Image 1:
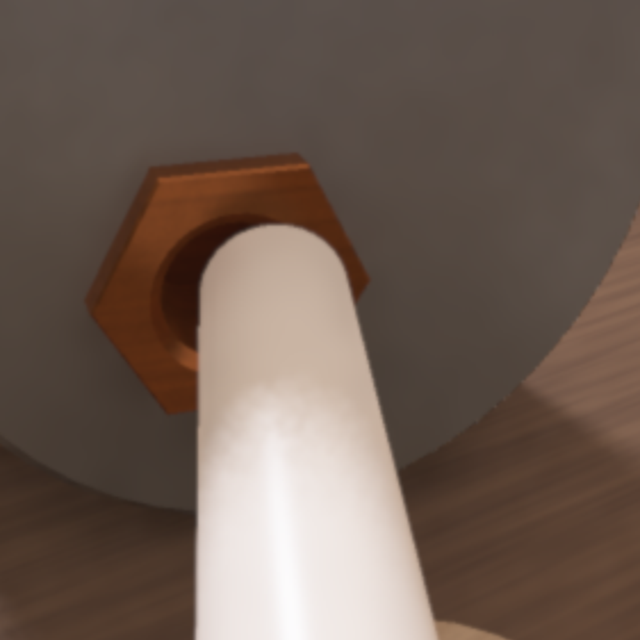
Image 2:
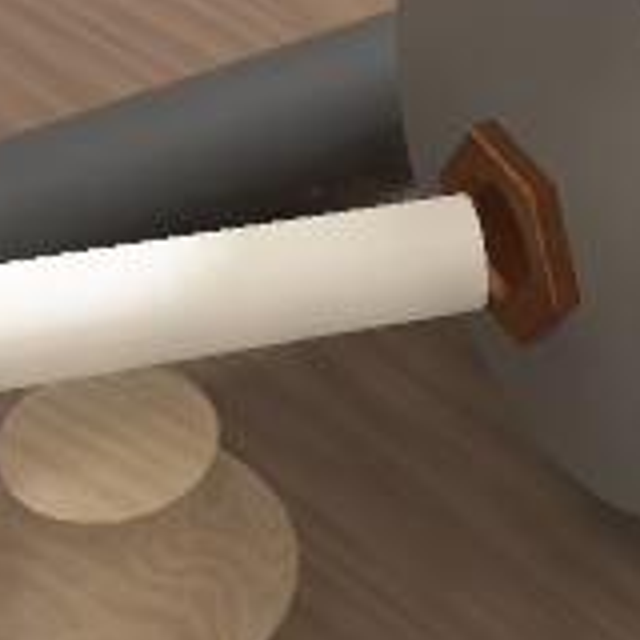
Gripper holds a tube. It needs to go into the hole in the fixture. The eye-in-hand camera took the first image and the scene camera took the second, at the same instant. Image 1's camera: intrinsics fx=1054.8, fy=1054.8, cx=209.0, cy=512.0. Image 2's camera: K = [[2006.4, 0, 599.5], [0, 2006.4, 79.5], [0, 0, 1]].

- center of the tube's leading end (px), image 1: (273, 296)
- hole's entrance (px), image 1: (234, 298)
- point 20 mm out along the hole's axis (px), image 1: (283, 374)
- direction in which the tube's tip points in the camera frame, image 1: [0.00, -0.60, 0.80]
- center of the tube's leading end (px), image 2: (471, 251)
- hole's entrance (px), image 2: (494, 239)
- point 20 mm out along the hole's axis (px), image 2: (378, 280)
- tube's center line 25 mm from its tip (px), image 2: (308, 277)
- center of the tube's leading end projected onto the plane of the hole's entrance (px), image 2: (505, 239)
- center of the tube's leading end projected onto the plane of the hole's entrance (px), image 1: (259, 276)
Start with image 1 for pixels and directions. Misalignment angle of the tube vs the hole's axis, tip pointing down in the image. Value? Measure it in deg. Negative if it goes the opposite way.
0
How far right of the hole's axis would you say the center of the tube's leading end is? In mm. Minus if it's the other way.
3.2
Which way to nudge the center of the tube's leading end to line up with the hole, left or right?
left
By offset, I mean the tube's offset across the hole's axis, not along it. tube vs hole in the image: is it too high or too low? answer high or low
high
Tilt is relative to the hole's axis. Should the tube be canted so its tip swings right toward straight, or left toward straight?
Left
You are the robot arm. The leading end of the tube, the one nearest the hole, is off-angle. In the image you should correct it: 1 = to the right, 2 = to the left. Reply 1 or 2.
2
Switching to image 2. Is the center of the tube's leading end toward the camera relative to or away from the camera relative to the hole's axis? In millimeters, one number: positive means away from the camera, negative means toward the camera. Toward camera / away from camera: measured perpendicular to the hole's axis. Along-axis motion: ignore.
-4.0
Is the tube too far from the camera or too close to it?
Too close to the camera, by 4.0 mm.
